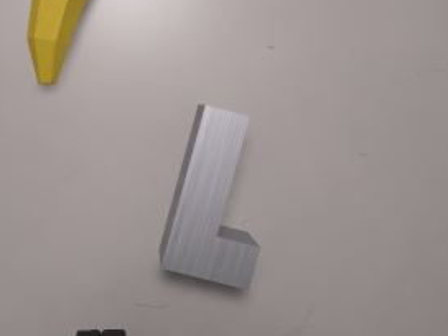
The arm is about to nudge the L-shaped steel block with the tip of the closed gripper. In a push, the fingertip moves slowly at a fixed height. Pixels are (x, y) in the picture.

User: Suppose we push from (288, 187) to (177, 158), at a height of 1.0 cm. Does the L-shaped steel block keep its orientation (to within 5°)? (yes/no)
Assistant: no
